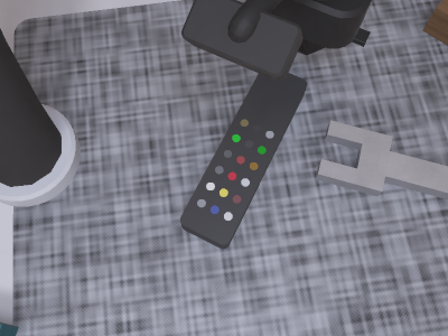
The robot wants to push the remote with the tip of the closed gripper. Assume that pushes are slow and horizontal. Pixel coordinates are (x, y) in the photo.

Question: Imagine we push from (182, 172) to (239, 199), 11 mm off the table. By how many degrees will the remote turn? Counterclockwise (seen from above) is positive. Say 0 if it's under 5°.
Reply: 27
